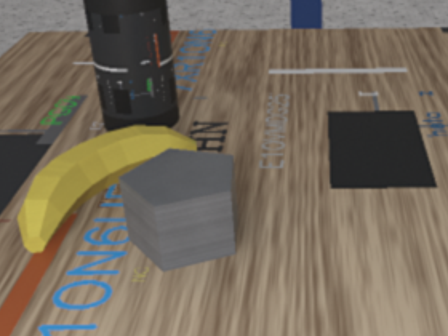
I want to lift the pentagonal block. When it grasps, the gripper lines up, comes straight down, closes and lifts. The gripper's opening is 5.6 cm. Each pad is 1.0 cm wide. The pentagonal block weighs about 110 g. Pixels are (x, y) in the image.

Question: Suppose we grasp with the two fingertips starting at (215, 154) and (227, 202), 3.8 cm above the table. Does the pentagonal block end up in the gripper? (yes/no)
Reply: yes
